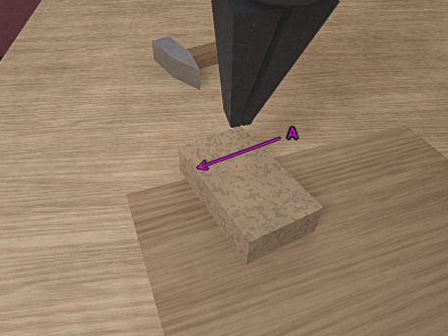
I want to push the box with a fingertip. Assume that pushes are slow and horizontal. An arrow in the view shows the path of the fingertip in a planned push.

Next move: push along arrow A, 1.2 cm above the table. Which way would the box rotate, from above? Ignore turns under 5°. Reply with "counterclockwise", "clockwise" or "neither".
counterclockwise
